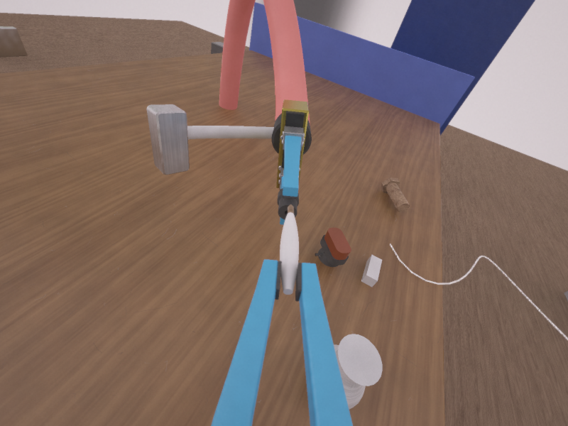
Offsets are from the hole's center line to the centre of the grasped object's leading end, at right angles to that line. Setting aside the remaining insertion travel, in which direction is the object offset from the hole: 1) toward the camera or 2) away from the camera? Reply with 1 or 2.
1
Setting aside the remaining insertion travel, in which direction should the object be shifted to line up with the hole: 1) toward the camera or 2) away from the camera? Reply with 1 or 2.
2
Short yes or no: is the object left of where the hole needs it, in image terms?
No
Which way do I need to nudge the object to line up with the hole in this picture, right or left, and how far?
Left, 2.2 mm
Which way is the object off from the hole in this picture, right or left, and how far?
Right, 2.2 mm
